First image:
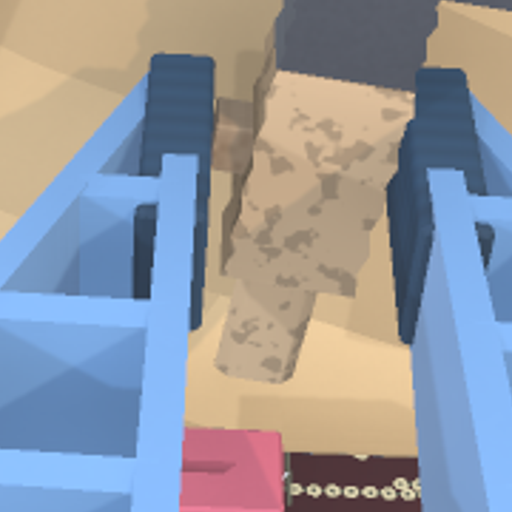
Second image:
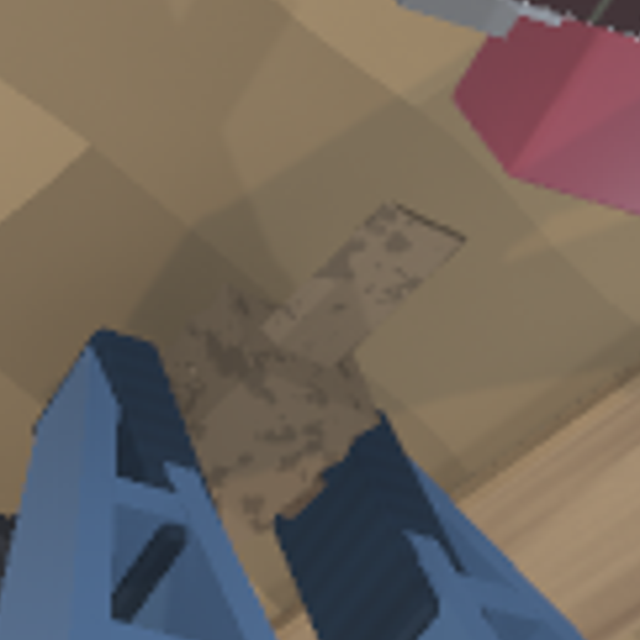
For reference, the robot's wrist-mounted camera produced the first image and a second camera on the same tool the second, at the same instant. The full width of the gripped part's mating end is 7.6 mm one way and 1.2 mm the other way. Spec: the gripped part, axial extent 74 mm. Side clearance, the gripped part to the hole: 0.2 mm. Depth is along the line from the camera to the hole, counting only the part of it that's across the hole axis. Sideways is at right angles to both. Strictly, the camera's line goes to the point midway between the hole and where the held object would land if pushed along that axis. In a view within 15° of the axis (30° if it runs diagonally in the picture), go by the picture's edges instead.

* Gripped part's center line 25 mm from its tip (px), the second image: [220, 431]
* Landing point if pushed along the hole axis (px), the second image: [495, 121]
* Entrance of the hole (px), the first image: [196, 466]
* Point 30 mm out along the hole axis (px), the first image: [203, 242]
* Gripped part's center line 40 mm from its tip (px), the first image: [356, 9]
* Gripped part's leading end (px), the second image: [431, 223]
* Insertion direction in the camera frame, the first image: [0.03, 0.74, 0.68]
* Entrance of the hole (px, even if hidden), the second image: [581, 168]

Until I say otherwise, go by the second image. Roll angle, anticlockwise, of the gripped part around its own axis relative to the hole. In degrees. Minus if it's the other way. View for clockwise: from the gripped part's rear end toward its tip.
-1
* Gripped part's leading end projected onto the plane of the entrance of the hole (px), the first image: [248, 440]
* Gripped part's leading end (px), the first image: [252, 376]
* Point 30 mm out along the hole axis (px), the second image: [376, 477]

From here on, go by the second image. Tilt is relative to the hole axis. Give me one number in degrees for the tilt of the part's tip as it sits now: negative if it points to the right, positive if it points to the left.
-11°

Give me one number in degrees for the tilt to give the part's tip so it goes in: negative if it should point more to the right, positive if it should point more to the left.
+11°
